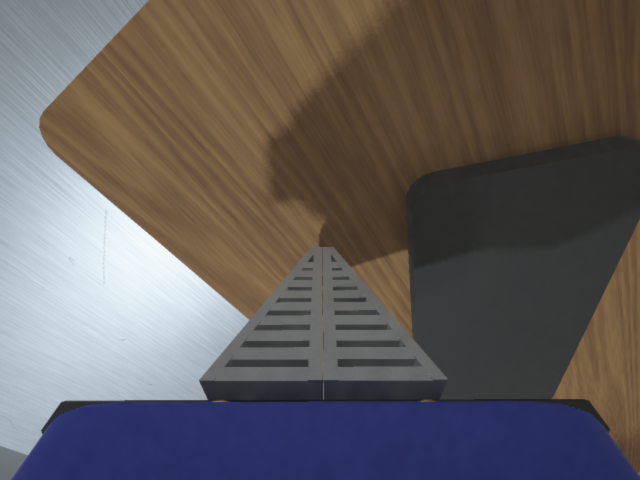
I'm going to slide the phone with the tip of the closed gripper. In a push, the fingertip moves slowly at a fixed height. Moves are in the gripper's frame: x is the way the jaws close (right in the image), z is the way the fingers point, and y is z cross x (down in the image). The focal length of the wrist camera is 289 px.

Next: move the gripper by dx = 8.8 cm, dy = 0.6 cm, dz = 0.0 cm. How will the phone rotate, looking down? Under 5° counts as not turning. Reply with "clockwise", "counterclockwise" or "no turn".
clockwise

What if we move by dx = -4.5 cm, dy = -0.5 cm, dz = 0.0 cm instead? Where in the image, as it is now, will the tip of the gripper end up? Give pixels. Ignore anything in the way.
[193, 255]
